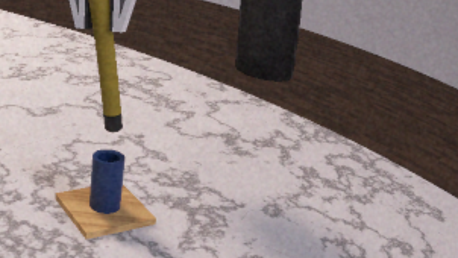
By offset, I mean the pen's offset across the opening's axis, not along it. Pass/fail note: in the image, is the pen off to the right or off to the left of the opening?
Off to the right

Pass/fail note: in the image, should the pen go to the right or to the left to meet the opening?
To the left

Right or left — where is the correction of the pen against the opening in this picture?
Left

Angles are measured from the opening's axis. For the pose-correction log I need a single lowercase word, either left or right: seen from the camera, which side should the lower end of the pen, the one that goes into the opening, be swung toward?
left

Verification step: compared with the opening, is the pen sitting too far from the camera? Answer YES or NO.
YES

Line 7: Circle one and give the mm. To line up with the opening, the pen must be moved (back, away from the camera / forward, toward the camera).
Forward, toward the camera, 7.6 mm

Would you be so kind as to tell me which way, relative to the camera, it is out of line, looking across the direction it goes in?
Away from the camera
